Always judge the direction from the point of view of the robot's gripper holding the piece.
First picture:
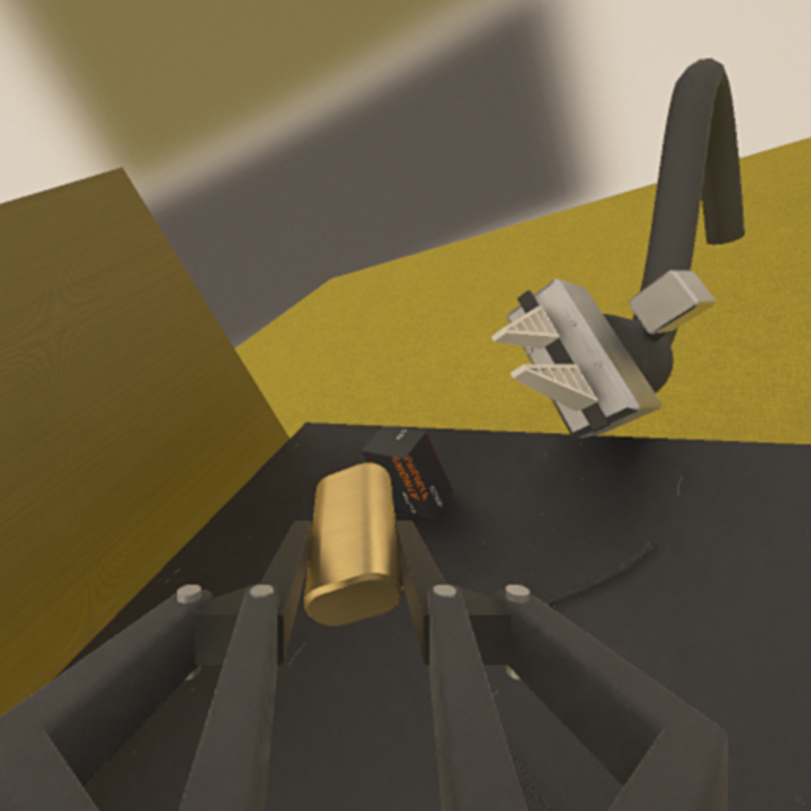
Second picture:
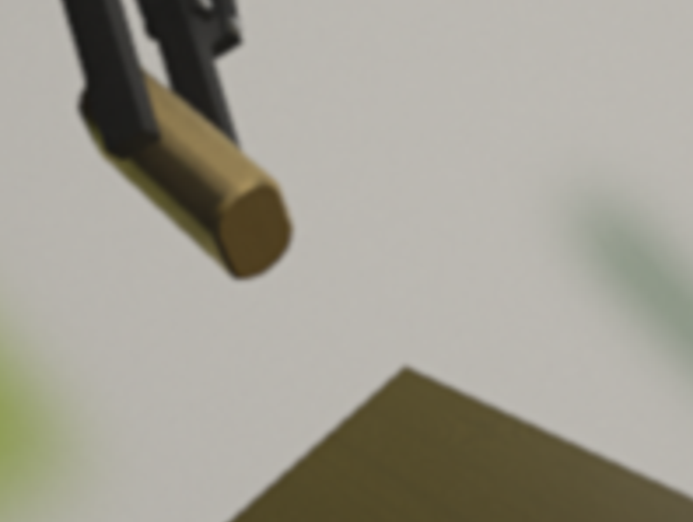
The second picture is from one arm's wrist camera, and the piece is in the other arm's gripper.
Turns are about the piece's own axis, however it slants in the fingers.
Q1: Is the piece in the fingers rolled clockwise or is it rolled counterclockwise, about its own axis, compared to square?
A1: Counterclockwise
